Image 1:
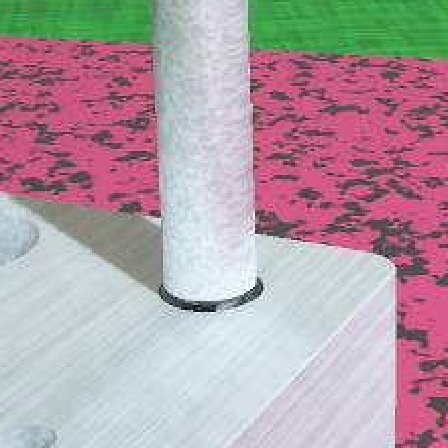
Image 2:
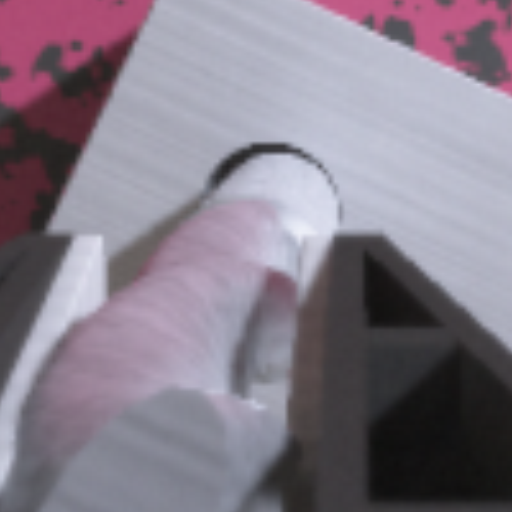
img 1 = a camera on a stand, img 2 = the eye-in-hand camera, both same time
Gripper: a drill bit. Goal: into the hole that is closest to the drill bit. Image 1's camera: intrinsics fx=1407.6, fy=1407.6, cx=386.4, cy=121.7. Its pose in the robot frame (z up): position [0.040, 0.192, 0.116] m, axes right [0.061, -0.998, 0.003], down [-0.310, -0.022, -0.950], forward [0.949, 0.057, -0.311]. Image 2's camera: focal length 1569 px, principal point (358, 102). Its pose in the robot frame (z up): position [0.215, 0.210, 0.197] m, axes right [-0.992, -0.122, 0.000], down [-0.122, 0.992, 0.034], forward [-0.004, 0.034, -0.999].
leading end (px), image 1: (210, 290)
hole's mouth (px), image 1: (211, 288)
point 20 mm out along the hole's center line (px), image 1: (205, 156)
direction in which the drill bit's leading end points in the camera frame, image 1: [0.00, 0.95, 0.31]
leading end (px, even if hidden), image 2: (278, 212)
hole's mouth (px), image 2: (269, 212)
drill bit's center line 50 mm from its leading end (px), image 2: (243, 282)
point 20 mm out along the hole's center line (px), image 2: (257, 234)
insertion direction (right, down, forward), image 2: [0.00, -0.03, 1.00]
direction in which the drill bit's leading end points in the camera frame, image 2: [0.00, -0.03, 1.00]
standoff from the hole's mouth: 0.1 mm
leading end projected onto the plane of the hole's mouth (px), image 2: (278, 212)
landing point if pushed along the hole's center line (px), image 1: (210, 291)
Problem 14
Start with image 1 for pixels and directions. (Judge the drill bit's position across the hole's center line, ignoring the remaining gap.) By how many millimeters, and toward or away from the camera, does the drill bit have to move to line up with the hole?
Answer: 0.9 mm away from the camera.
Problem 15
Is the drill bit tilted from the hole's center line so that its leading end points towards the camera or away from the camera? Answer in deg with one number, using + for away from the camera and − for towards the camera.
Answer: 0
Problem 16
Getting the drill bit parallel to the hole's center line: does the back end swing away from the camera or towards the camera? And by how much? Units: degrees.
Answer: 0°
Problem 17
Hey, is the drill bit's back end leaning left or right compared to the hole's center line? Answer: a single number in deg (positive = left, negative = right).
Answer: 0
